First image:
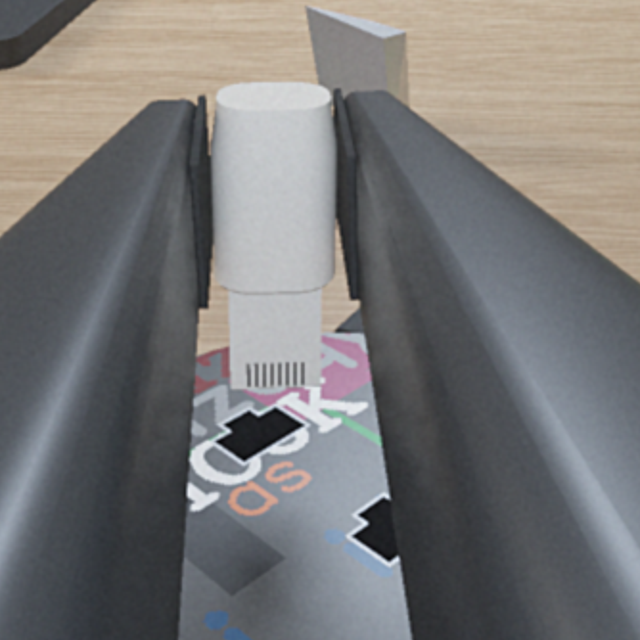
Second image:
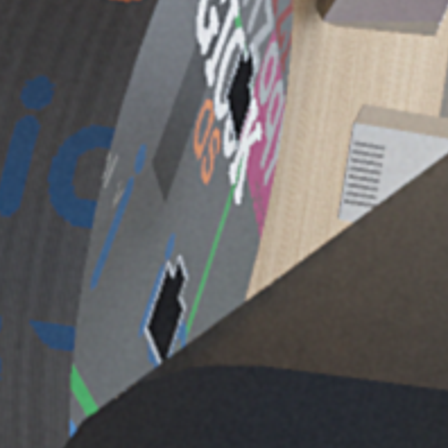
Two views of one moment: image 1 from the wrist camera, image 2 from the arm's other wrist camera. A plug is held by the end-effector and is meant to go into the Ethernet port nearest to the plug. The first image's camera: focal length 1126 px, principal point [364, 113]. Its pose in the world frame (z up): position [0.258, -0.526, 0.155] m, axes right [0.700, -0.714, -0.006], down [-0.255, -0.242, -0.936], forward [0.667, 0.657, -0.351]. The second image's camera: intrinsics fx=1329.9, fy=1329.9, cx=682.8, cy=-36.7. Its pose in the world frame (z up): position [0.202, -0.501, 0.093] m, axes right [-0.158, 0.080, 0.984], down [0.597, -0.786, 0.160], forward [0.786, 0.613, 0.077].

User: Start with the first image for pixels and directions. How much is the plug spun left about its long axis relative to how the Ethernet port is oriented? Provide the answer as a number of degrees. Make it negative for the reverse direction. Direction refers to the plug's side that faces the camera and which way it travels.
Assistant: 40.2

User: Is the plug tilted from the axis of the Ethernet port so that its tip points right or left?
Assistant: left

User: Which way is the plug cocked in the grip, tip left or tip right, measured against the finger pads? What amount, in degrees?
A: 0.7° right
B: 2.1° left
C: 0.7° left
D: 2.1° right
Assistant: B

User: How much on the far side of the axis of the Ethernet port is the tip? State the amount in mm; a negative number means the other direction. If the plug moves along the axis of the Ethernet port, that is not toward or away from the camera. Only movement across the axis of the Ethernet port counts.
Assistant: -8.2

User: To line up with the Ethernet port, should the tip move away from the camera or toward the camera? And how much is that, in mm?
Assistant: away, 8.2 mm
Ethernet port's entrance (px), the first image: [260, 433]
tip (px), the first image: [275, 375]
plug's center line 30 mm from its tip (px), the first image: [274, 165]
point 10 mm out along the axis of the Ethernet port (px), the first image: [257, 374]
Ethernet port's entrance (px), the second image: [239, 97]
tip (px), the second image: [349, 160]
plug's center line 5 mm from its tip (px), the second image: [393, 167]
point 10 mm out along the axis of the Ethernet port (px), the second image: [324, 110]
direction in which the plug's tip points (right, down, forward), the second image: [-0.98, -0.18, -0.10]
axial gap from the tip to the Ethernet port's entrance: 15.0 mm
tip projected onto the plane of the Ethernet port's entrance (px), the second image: [216, 140]
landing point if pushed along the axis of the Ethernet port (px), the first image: [279, 468]

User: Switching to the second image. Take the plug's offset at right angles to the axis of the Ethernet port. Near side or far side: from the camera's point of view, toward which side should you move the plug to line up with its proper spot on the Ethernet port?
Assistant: Far side

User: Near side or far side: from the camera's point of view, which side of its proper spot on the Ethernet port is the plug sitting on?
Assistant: Near side
